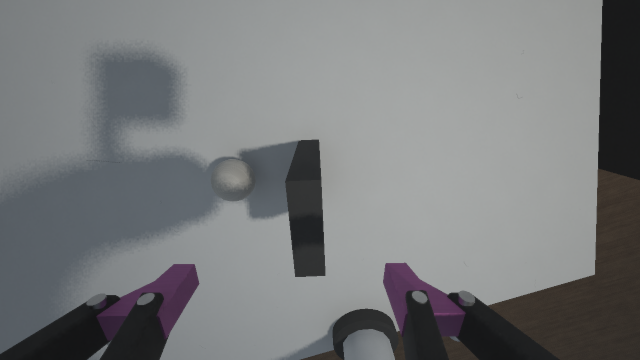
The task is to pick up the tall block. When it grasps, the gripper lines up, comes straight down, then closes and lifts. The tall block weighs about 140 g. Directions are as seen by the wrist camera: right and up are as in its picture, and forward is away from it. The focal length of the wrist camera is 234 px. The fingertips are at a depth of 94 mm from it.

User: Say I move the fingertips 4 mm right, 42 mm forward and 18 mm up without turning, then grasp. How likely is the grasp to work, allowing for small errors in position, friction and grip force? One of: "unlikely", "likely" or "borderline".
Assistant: unlikely
